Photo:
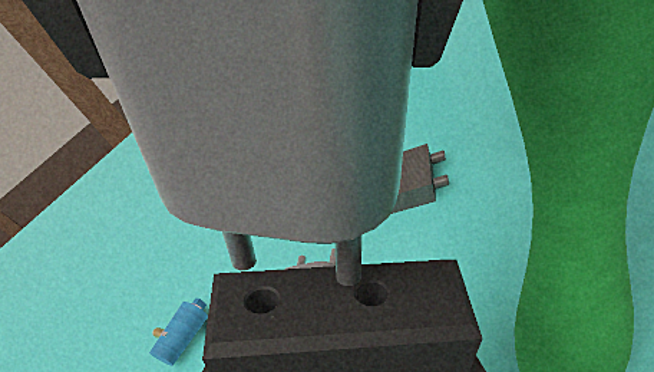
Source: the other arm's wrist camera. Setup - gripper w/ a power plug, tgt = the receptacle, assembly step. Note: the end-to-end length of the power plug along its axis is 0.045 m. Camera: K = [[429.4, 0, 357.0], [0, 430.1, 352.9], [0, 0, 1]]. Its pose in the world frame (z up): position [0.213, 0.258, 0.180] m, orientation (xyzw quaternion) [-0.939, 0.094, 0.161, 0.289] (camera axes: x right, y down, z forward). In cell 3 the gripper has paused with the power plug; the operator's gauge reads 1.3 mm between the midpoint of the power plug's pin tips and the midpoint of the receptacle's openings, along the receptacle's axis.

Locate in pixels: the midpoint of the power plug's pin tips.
[296, 271]

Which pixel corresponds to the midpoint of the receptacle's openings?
[317, 296]

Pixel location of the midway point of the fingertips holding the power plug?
[265, 66]

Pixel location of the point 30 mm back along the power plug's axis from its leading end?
[268, 87]

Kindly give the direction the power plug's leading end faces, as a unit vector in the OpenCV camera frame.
[-0.01, 0.57, 0.82]

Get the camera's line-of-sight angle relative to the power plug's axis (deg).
46 deg

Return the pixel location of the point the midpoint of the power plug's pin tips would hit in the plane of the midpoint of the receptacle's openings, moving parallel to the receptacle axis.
[296, 276]

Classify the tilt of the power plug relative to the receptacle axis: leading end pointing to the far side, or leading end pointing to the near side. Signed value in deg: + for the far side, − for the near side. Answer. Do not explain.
0

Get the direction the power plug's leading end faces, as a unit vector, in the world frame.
[-0.36, 0.00, -0.93]

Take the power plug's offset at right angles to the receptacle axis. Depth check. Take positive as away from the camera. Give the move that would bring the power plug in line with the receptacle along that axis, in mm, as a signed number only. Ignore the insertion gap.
-5.2

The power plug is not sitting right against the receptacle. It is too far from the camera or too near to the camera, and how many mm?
Too far from the camera, by 5.2 mm.

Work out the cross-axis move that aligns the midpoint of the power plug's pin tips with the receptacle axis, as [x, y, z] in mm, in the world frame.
[3.3, -4.9, -1.3]

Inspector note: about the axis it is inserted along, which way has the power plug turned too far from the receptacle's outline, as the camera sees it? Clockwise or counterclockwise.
clockwise

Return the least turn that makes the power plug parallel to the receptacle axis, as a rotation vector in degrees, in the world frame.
[0, 0, 0]

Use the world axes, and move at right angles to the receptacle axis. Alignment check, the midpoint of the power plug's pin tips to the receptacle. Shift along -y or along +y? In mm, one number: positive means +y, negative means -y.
-4.9

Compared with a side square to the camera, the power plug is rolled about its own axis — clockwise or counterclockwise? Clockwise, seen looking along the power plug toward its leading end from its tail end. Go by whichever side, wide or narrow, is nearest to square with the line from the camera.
clockwise
